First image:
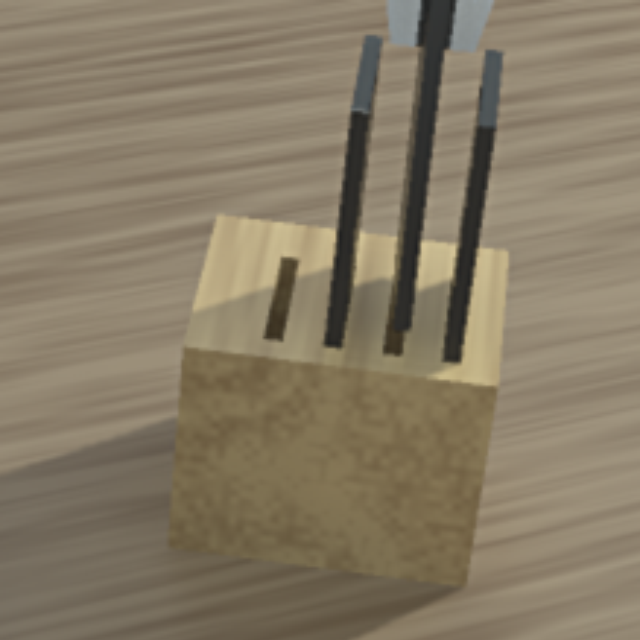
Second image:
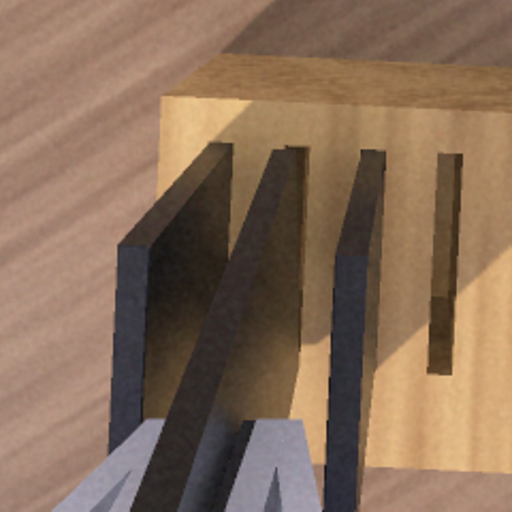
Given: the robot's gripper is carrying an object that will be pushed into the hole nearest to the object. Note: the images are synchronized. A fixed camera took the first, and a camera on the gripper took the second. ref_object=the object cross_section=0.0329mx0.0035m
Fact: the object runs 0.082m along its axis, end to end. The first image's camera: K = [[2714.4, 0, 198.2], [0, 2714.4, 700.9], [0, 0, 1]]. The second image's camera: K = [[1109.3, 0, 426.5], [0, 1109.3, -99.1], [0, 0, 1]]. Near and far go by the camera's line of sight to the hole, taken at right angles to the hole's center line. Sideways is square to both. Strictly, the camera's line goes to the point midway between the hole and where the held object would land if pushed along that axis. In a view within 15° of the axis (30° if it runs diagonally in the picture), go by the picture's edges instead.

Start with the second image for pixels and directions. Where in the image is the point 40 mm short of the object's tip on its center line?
(243, 412)
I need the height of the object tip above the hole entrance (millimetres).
4.1 mm
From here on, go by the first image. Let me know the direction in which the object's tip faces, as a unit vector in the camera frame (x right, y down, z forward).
[-0.07, 0.85, 0.53]
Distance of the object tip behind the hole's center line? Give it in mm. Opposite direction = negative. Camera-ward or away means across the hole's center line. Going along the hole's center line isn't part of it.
-1.1
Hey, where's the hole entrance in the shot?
(398, 312)
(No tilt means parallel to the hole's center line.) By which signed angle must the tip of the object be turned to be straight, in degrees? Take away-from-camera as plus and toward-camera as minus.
+6°
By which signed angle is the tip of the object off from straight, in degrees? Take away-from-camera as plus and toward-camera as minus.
-6°
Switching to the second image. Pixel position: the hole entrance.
(292, 256)
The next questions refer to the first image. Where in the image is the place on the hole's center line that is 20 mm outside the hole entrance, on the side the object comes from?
(410, 221)
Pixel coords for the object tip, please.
(402, 297)
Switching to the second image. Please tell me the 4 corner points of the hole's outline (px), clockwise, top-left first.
(284, 145), (310, 146), (299, 368), (273, 367)
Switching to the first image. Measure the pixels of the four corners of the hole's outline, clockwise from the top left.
(394, 270), (413, 273), (402, 356), (382, 354)
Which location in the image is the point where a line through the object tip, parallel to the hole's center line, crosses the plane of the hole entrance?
(399, 315)
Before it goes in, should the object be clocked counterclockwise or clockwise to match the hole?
clockwise
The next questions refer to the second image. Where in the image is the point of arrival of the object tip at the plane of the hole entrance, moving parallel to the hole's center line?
(289, 249)
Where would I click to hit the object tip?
(286, 258)
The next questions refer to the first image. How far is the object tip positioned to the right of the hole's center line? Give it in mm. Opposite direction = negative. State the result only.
+0.4
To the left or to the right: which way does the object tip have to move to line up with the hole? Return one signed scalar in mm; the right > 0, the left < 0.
-0.4
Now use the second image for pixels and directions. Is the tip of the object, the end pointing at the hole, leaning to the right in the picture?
No
